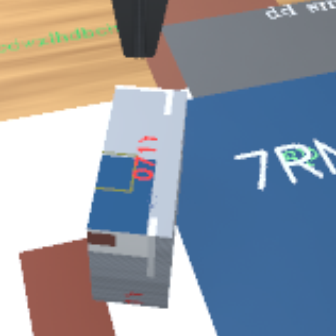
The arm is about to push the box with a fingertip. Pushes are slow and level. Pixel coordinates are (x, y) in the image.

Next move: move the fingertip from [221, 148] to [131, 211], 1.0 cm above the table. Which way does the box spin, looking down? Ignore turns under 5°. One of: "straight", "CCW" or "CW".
CCW
